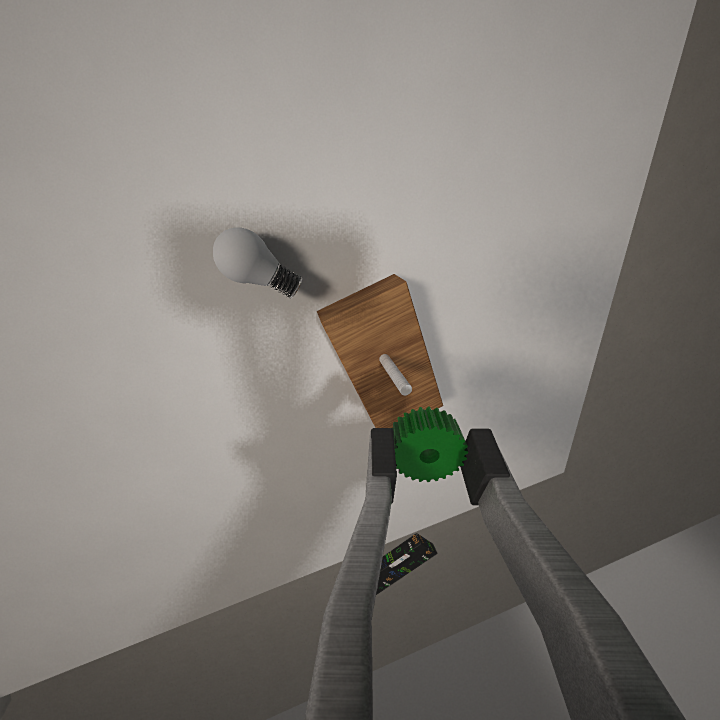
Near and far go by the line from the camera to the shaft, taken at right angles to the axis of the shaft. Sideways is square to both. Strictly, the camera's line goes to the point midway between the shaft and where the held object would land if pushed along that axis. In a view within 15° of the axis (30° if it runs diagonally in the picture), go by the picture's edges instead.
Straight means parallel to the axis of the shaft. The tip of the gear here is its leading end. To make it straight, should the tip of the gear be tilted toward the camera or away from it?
The tip should be tilted 9° toward the camera.
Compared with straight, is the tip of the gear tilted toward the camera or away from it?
The tip is tilted 9° away from the camera.
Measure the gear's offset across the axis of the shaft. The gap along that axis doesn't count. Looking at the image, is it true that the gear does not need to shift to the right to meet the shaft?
No
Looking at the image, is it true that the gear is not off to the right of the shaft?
Yes
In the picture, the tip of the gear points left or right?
right
